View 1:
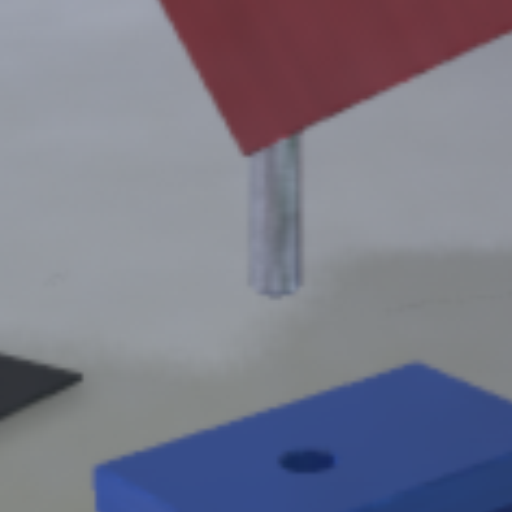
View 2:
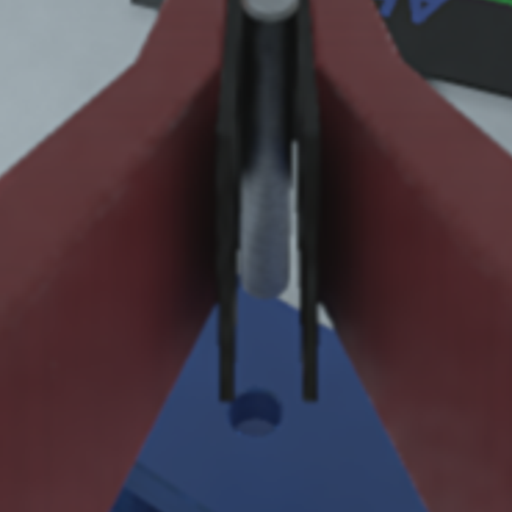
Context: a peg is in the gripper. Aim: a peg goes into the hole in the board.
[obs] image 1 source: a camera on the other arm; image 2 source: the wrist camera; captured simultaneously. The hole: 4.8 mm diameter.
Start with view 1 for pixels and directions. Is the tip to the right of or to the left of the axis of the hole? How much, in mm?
left, 2 mm

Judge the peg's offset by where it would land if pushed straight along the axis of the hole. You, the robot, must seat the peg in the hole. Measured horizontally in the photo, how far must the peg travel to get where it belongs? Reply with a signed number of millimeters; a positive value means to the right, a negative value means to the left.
+2 mm

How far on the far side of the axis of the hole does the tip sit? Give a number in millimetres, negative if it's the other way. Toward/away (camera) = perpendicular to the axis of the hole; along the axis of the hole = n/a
2

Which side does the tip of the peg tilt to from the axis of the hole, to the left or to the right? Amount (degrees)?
left, 3 degrees
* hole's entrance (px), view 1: (309, 460)
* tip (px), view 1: (275, 289)
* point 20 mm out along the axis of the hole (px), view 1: (298, 236)
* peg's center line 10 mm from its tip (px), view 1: (276, 175)
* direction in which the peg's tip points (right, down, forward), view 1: [-0.01, 0.95, 0.30]
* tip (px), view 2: (265, 281)
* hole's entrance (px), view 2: (254, 411)
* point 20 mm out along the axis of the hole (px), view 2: (254, 266)
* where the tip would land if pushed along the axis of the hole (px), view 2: (265, 387)
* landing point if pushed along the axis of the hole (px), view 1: (284, 453)
